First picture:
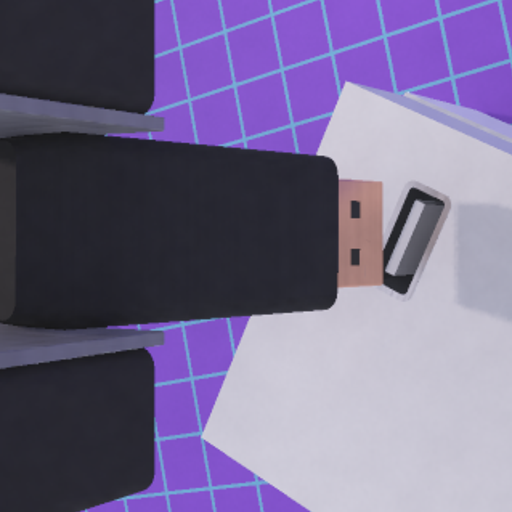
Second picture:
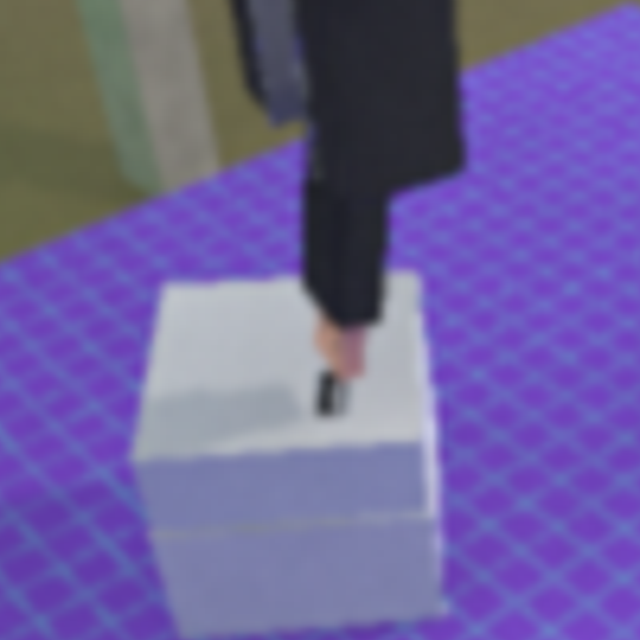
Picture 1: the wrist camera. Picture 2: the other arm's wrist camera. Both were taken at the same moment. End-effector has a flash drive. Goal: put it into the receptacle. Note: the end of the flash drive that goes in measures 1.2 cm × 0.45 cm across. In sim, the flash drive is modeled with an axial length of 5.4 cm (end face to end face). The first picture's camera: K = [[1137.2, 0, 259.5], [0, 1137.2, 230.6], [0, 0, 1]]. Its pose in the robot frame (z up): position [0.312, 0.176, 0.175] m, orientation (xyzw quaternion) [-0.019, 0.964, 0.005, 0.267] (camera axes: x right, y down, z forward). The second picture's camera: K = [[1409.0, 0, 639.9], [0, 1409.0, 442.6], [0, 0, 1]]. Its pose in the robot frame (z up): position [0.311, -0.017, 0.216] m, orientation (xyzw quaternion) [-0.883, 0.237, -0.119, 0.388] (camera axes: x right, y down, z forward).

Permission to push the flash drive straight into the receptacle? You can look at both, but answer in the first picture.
Not yet. Swing the flash drive's rear end 9 degrees nearer to the camera, pivoting on its tip. Twist it 25 degrees clockwise, as seen from its rear end. Shift the flash drive 0.0010 m toward the bottom of the picture and 0.0019 m nearer to the camera. Then slide it straight in.

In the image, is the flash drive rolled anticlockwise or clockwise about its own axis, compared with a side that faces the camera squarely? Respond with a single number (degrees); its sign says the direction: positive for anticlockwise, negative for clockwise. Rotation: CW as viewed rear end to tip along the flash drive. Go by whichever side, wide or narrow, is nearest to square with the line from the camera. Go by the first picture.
0
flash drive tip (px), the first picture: (367,233)
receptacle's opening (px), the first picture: (408,241)
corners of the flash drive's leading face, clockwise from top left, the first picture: (352,182), (384,181), (383,285), (351,284)
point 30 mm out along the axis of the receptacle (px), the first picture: (285,243)
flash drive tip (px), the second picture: (339,361)
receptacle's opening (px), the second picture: (332,393)
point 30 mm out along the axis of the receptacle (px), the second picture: (310,257)
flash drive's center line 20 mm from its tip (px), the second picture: (343,265)
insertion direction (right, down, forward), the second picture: [-0.03, 0.74, 0.67]
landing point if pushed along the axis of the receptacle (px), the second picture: (344,392)
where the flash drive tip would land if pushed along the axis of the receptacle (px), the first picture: (393,233)
